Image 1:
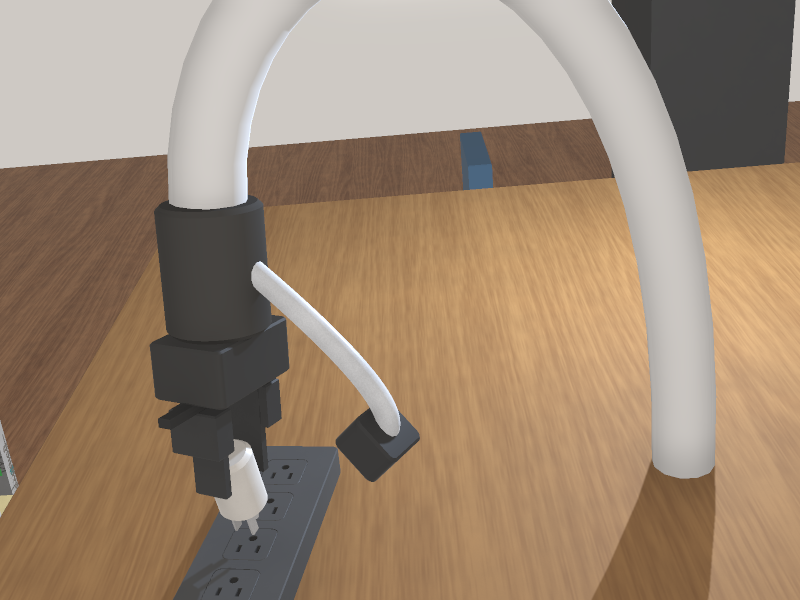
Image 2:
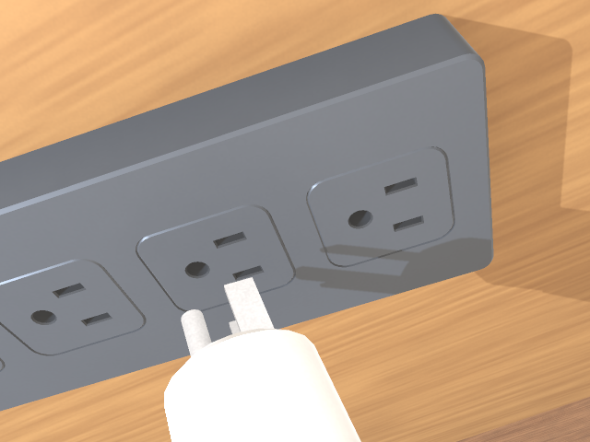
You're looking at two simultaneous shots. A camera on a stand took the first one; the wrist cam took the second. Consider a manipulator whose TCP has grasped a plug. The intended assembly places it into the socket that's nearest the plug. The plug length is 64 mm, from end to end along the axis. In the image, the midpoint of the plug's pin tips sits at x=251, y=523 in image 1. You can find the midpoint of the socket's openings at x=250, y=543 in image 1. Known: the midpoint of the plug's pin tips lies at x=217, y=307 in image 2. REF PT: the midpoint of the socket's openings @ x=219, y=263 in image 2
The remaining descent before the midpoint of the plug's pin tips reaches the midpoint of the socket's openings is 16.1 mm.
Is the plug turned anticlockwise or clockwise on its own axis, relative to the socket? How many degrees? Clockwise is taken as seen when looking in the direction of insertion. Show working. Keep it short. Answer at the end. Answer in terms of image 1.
Across its tip, its midline runs from x=244, y=533 to x=257, y=514
Matched to the socket, that would run from x=248, y=533 to x=254, y=513
So it's rolled about 16° clockwise
So: 16 degrees clockwise
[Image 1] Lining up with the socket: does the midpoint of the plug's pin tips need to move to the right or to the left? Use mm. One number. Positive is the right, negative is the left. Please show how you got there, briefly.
Tip at x=251, y=523, socket at x=250, y=543
Gap along the axis ≈ 16.1 mm
Pushed straight in, it lands at x=254, y=543
Its miss has a component of 4.2 px to the right
Scale that way ≈ 1.56 px/mm
Offset = 4.2 / 1.56 = 2.7 mm
So: -2.7
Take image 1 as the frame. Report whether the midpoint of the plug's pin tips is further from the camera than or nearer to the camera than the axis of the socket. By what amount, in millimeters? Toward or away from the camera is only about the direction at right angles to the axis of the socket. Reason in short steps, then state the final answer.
Image 1: tip at x=251, y=523, socket at x=250, y=543
Image 2: tip at x=217, y=307, socket at x=219, y=263
Let g be the gap along the axis, d the offset away from image 1's camera, and s the offset to the right in image 1
s ≈ 2.7 mm
In image 1 it looks 12.4 mm out along the axis: 0.81 g + 0.59 d = 12.4
In image 2 it looks -0.9 mm across the axis (right is positive): -0.74 d - 0.67 s = -0.9
Solving: g = 16.2 mm, d = -1.2 mm
So: 1.2 mm nearer
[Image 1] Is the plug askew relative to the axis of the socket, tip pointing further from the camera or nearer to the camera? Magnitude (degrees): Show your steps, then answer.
If it were straight, the plug would be seen about 55° from end-on
It's seen about 45° from end-on
Its tail end leans 55 - 45 = 10° nearer to the camera, so its tip points further from the camera
So: 10 degrees further
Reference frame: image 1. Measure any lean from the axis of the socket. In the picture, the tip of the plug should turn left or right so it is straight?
left
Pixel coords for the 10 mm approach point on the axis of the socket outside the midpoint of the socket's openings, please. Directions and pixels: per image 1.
x=248, y=531
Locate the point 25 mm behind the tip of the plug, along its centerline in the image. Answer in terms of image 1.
x=241, y=497
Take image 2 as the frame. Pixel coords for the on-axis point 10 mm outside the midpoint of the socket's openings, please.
x=221, y=294
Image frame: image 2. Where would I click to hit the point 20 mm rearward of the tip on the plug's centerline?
x=243, y=383
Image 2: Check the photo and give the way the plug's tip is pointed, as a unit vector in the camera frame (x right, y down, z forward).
[-0.35, -0.62, 0.70]
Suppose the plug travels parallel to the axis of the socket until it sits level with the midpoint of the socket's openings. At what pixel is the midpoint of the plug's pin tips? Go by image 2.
x=215, y=255
